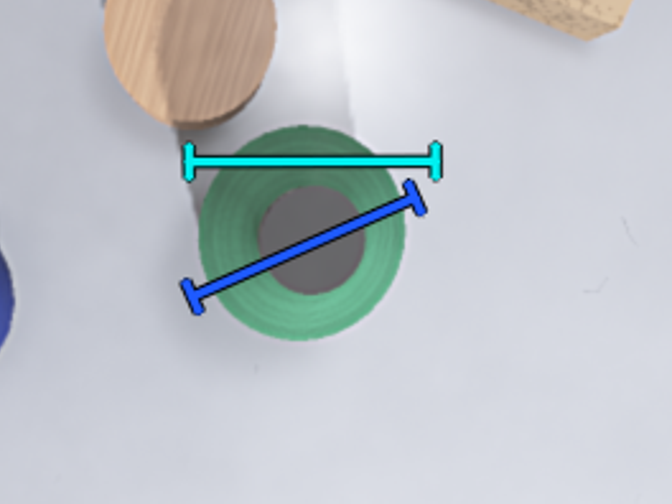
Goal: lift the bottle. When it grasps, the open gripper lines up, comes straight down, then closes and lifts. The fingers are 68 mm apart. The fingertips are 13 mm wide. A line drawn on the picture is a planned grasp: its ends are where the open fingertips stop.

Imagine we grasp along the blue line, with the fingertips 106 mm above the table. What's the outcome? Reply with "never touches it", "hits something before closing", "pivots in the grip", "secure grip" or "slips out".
secure grip
